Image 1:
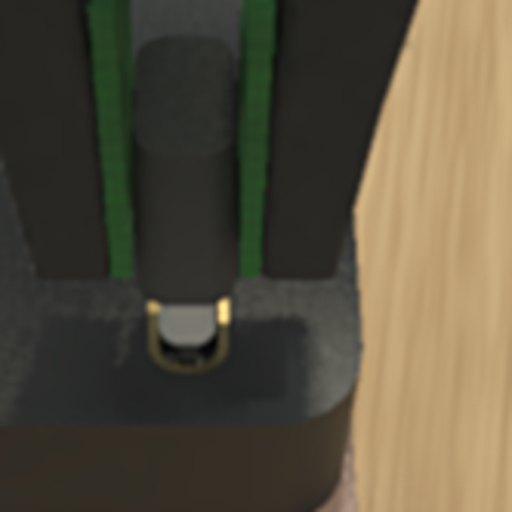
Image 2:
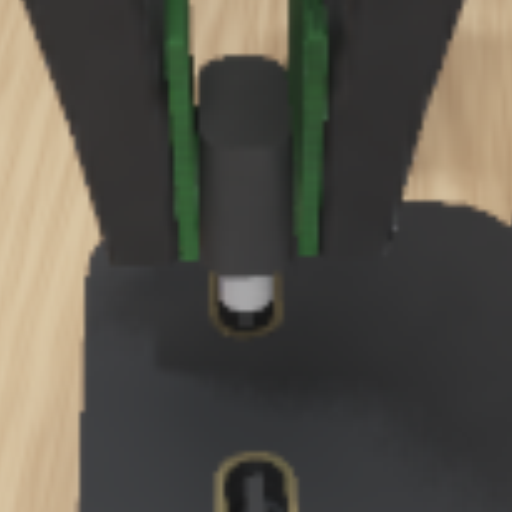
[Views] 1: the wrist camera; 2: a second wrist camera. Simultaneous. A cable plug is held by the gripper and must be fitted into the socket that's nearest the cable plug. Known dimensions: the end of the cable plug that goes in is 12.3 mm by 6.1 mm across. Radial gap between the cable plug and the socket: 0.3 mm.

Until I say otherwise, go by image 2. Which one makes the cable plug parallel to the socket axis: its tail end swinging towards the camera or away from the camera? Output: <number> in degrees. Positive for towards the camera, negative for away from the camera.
0
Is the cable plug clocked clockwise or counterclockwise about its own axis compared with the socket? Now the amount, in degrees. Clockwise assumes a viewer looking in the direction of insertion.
0°
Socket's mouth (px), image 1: [188, 319]
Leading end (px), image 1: [187, 301]
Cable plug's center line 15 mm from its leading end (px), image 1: [186, 196]
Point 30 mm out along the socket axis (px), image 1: [185, 94]
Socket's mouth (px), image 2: [244, 289]
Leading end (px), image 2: [245, 272]
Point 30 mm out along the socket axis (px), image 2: [242, 102]
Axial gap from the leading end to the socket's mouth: 3.0 mm
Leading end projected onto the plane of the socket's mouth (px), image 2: [245, 289]
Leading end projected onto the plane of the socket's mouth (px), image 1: [187, 319]
